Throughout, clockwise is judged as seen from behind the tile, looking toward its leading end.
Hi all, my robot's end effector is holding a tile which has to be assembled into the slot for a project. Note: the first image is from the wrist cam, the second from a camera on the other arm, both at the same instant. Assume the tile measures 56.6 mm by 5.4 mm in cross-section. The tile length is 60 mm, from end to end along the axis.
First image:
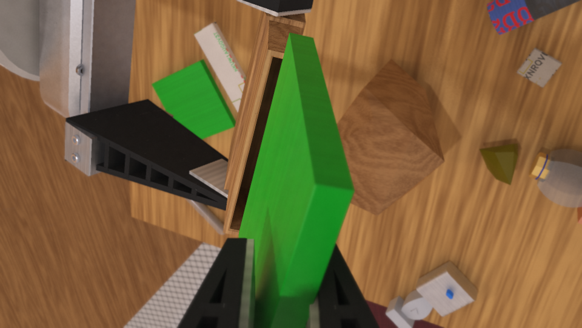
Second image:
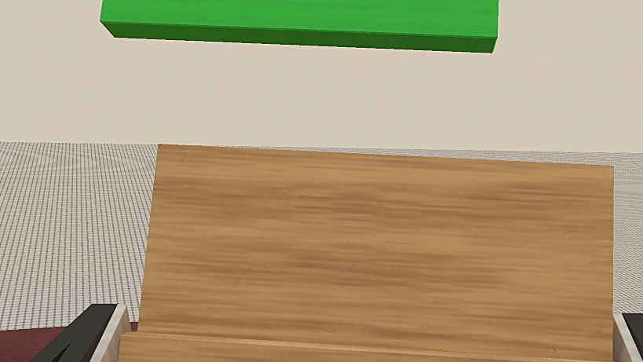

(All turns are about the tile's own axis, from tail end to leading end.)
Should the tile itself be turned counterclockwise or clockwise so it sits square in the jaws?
Counterclockwise
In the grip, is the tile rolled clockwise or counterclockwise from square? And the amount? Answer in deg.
Clockwise, 13°
